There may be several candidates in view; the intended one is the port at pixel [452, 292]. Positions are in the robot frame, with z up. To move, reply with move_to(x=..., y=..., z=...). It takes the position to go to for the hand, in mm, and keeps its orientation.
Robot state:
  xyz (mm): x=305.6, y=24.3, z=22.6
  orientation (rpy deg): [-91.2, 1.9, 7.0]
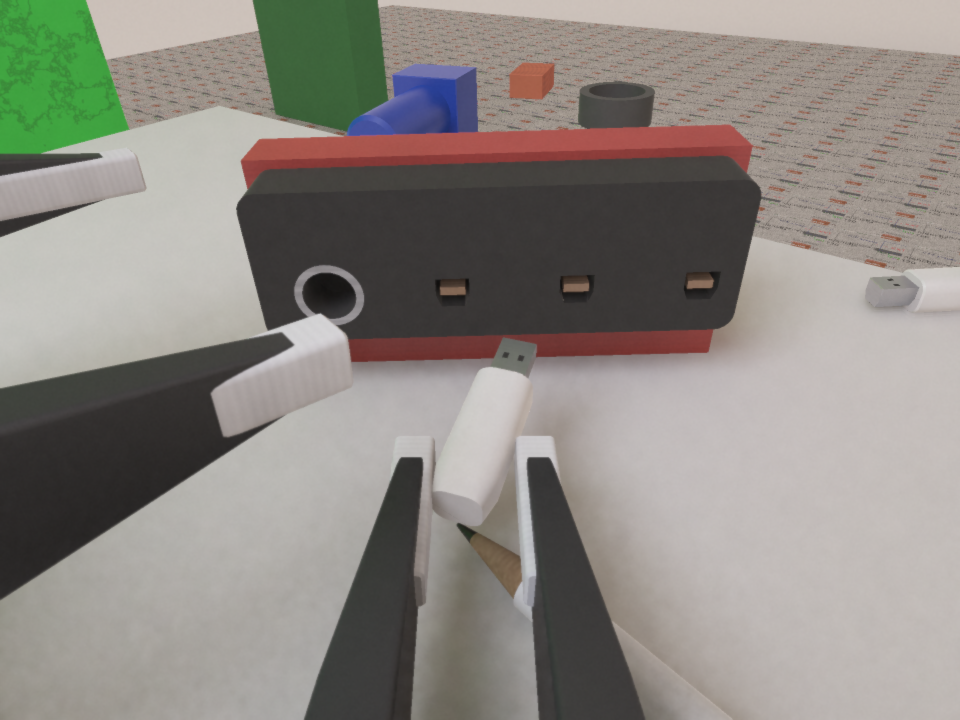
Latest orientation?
[-91.2, 1.9, 7.0]
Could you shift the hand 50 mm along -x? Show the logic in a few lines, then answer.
Now at x=305.6, y=24.3, z=22.6
Move by x=-50.0, y=0.0, z=0.0
x: 305.6 - 50.0 = 255.6
y: 24.3 + 0.0 = 24.3
z: 22.6 + 0.0 = 22.6
Answer: move_to(x=255.6, y=24.3, z=22.6)
